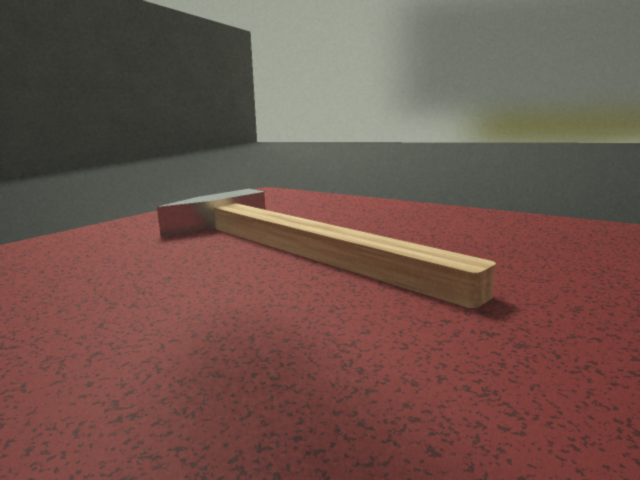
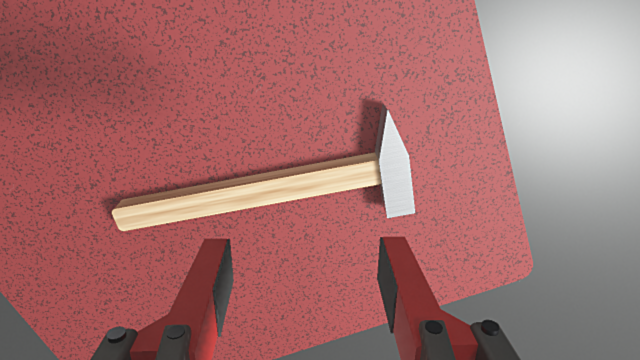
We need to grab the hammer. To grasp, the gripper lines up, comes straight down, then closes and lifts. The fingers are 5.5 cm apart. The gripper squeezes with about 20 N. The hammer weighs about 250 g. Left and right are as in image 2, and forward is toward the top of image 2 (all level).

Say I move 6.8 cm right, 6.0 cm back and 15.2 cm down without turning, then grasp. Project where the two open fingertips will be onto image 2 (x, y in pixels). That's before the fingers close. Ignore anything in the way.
[359, 209] and [432, 209]

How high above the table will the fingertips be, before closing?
1.3 cm

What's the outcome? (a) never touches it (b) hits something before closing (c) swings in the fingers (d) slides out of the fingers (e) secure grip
e

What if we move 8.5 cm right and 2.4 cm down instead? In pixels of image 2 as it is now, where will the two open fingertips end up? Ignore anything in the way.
[439, 224] and [564, 222]

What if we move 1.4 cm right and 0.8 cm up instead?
[268, 272] and [420, 270]

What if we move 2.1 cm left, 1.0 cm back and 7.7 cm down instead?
[215, 195] and [316, 195]

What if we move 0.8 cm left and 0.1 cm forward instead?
[209, 258] and [356, 256]

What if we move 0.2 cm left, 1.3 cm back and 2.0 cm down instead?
[238, 258] and [365, 257]

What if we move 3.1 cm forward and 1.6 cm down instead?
[232, 167] and [375, 166]

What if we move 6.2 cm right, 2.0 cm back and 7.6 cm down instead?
[368, 209] and [466, 208]
